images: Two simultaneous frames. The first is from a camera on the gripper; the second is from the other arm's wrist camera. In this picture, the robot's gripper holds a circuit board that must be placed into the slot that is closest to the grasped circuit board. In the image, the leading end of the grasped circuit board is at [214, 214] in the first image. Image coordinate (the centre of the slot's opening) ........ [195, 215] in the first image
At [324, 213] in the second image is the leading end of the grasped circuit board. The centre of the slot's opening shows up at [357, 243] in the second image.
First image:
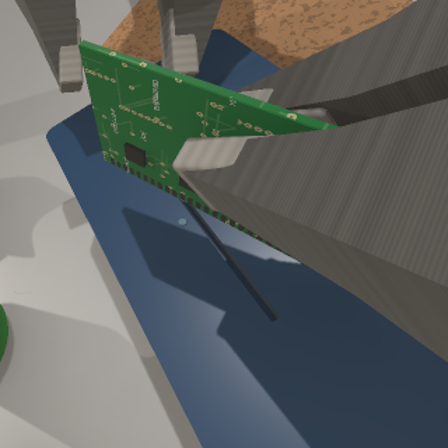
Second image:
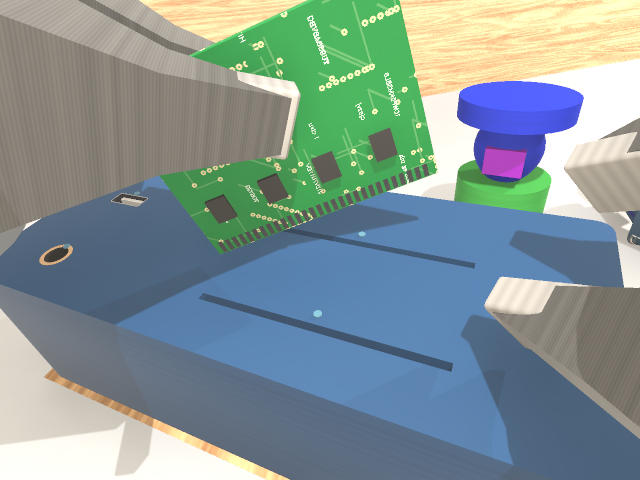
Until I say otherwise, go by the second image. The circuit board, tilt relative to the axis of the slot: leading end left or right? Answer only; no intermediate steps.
Right
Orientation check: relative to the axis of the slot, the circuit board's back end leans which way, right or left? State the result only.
Left
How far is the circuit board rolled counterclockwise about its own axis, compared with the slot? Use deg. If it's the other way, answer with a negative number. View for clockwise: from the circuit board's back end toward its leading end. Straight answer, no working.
30
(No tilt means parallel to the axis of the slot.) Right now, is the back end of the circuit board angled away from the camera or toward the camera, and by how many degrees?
Toward the camera, 4 degrees
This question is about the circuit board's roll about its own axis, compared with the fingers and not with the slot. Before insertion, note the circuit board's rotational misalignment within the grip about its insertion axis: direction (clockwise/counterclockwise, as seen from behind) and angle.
Clockwise, 6°
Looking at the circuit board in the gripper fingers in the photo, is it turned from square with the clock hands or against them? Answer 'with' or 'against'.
with
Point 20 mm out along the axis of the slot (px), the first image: [177, 176]
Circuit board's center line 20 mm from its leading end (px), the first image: [222, 176]
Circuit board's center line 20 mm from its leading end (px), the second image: [293, 151]
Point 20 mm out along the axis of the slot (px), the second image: [353, 180]
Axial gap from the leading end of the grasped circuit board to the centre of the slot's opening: 10.2 mm
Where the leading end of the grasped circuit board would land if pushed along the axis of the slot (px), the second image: [327, 243]
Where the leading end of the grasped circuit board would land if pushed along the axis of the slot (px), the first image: [222, 233]
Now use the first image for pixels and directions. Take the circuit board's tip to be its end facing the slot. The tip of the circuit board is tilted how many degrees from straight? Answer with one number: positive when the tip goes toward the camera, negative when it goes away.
-10°
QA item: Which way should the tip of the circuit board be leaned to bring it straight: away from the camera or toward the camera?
The tip should be leaned 10° toward the camera.
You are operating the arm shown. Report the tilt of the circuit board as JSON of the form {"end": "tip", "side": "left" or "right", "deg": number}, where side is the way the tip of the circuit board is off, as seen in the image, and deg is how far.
{"end": "tip", "side": "left", "deg": 12}
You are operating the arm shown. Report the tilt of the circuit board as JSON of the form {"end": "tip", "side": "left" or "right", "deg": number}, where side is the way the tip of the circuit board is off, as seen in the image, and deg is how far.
{"end": "tip", "side": "left", "deg": 12}
